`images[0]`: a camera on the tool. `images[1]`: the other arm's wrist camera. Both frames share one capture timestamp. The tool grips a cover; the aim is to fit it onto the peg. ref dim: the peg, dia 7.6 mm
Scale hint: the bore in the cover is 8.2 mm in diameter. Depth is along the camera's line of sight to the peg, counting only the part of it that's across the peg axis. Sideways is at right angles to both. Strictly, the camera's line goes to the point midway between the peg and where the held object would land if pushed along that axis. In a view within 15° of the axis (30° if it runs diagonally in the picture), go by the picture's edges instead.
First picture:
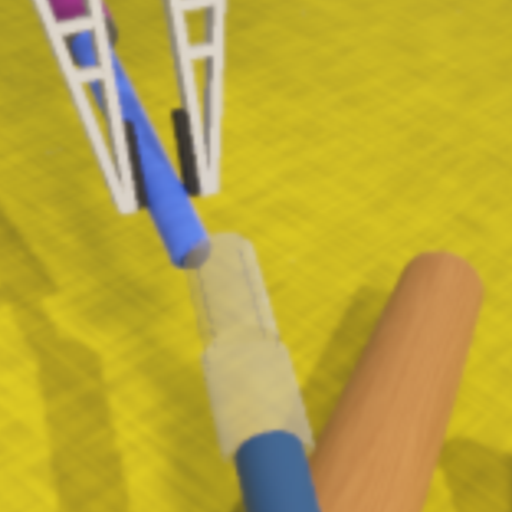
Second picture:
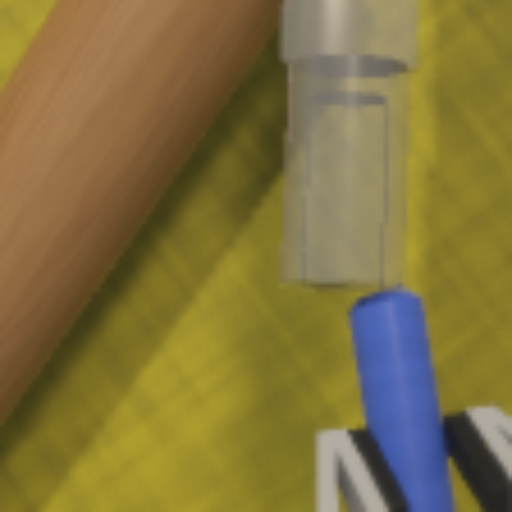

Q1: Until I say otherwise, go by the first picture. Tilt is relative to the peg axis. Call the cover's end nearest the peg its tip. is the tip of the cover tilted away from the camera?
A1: yes
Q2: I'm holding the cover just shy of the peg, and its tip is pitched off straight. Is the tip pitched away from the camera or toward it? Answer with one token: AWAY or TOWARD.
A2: AWAY
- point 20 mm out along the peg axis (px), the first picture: (234, 345)
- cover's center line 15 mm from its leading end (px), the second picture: (347, 140)
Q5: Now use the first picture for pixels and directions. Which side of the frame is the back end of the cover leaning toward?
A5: Left
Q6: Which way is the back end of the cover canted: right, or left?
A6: It's canted left.
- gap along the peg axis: 1.3 mm
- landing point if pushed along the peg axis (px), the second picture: (344, 300)
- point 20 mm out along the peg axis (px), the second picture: (351, 105)
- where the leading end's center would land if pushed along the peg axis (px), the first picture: (216, 253)
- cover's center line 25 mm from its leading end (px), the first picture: (246, 363)
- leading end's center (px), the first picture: (219, 259)
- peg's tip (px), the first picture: (194, 259)
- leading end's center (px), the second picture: (342, 287)
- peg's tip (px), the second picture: (383, 294)
